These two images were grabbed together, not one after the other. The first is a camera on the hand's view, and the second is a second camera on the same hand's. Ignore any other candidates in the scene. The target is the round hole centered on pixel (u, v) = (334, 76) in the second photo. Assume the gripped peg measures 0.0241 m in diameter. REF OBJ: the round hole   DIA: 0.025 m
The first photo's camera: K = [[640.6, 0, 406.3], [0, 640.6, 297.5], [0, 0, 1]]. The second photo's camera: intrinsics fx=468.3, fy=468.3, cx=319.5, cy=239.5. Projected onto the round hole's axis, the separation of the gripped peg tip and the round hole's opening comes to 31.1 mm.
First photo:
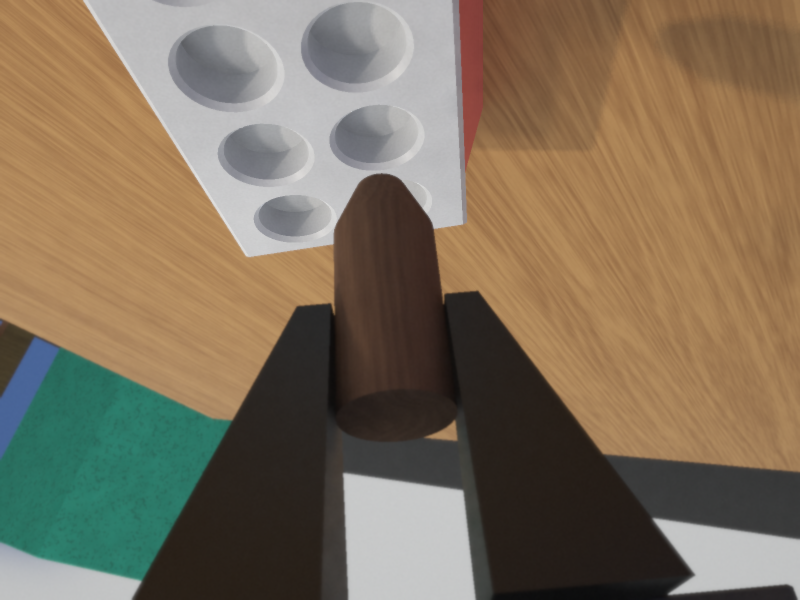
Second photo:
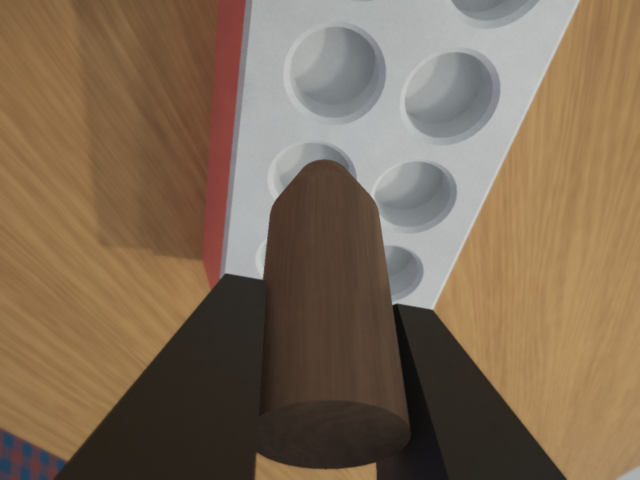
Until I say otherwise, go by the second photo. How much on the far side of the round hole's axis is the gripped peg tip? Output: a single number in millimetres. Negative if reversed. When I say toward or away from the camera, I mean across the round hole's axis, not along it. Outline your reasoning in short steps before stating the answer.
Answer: The second photo: tip at (323, 181), round hole at (334, 76)
The first photo: tip at (380, 191), round hole at (377, 139)
Let g be the gap along the axis, d the offset away from the second photo's camera, and s the offset to the right in the second photo
s ≈ -4.6 mm
In the second photo it looks 23.3 mm out along the axis: 0.3 g + 0.95 d + 0.05 s = 23.3
In the first photo it looks 12.8 mm out along the axis: 0.75 g - 0.63 d + 0.22 s = 12.8
Solving: g = 31.0 mm, d = 15.0 mm
Answer: 15.0

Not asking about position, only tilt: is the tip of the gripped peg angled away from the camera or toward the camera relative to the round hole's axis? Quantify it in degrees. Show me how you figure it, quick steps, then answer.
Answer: If it were straight, the gripped peg would be seen about 29° from end-on
It's seen about 37° from end-on
Its back end leans 37 - 29 = 8° away from the camera, so its tip points toward the camera
Answer: toward, 8°

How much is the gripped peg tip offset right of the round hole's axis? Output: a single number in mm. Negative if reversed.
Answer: -4.6

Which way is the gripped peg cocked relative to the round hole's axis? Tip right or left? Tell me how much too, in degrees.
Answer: right, 1°

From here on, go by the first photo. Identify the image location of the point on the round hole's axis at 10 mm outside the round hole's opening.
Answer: (380, 166)

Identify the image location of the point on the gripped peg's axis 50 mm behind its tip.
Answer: (393, 364)

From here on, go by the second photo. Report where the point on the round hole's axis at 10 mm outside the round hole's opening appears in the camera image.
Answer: (336, 88)

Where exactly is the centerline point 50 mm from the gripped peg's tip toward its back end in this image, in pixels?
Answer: (327, 366)

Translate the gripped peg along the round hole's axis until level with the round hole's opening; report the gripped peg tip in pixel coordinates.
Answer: (322, 129)

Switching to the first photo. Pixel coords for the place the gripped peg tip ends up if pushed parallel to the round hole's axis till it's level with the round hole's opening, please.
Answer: (370, 101)

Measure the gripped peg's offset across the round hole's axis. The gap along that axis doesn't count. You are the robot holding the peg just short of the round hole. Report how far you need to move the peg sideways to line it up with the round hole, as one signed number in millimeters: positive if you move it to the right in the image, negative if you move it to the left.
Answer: +0.7 mm

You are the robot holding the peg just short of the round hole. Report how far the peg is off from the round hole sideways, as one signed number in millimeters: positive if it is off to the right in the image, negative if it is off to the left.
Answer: -0.7 mm
